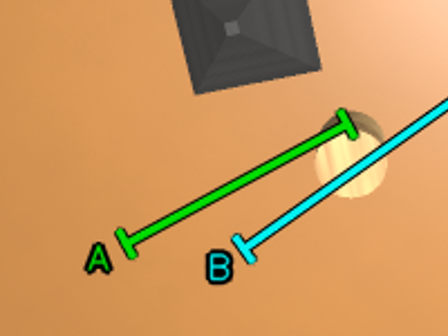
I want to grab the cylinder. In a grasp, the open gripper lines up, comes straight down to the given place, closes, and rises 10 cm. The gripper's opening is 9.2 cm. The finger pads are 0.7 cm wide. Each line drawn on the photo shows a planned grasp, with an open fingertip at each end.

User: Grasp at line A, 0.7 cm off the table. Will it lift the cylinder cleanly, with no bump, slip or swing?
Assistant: No
